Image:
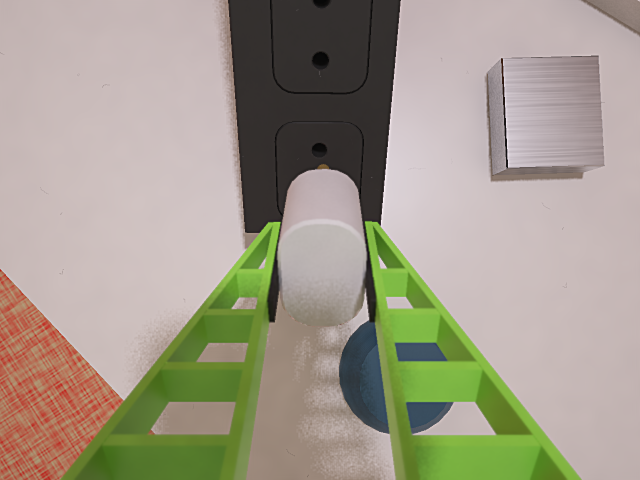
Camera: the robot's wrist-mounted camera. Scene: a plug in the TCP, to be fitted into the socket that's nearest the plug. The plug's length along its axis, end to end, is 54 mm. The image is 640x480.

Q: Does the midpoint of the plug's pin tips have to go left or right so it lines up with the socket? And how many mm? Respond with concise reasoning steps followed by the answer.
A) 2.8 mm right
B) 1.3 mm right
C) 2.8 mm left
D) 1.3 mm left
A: Leading end at (323, 193), socket at (318, 174)
Gap along the axis ≈ 11.2 mm
Pushed straight in, it lands at (322, 181)
Its miss has a component of 3.4 px right
Scale that way ≈ 2.6 px/mm
Offset = 3.4 / 2.6 = 1.3 mm
Answer: D

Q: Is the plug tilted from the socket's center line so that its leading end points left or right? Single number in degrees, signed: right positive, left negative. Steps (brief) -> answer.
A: Leading end at (323, 193)
50 mm back along its center line: (322, 269)
If it were straight, that would be at (328, 270)
The difference has a component of 5.9 px left
At about 3.61 px/mm, that's 5.9 / 3.61 = 1.6 mm
Its rear end leans asin(1.6 / 50) = 2° that way, so its leading end points right
Answer: 2

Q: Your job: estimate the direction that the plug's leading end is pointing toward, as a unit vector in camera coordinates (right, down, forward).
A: [0.01, -0.50, 0.87]

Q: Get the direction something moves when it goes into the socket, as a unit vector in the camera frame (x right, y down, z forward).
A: [-0.02, -0.51, 0.86]
